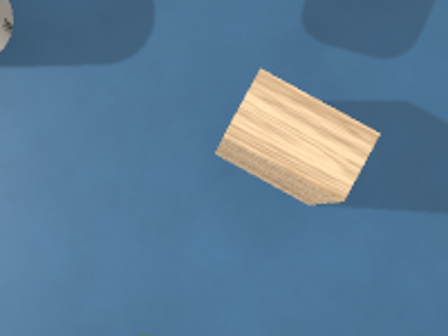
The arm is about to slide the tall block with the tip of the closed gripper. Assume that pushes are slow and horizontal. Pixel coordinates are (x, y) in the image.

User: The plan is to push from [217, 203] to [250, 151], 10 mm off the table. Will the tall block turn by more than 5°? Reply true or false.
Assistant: true
